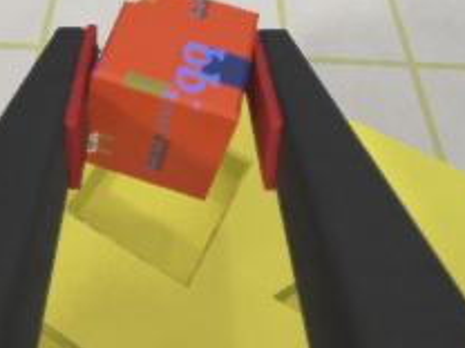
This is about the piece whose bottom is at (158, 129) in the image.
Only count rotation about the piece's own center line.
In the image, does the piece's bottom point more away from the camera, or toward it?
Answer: away
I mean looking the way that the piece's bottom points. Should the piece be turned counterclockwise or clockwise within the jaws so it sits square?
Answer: counterclockwise
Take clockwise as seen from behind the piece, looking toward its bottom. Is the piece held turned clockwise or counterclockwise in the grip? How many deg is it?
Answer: 14 degrees clockwise
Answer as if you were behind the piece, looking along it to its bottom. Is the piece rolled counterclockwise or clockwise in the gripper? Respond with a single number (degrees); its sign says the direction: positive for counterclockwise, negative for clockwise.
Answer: -14
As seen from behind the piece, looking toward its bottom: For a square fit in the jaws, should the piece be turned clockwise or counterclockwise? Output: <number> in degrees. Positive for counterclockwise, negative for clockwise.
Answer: 14
